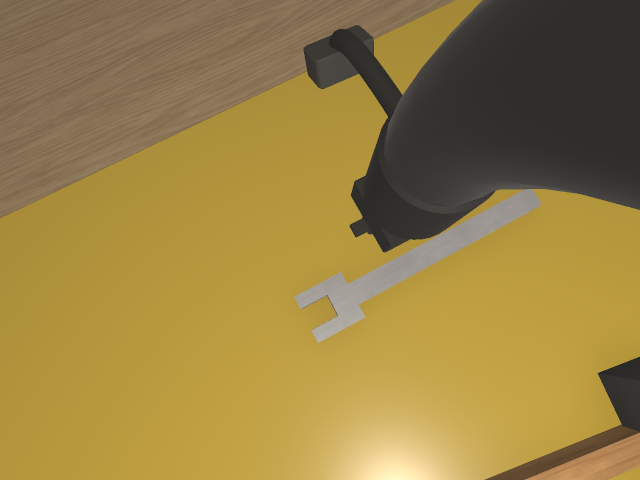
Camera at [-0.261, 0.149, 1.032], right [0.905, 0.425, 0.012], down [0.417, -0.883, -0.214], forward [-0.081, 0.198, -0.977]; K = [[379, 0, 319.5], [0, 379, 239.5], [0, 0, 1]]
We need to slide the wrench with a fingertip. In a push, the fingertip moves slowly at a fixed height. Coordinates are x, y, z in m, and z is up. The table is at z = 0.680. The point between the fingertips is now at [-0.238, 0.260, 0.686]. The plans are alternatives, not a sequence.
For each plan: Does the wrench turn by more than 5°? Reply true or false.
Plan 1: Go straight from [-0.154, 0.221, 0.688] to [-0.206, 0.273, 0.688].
true
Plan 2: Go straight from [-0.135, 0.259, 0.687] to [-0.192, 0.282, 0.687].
true
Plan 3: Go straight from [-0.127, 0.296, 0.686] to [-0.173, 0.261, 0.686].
false
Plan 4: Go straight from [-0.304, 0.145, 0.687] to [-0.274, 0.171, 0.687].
false
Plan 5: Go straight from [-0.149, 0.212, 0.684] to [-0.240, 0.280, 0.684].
true
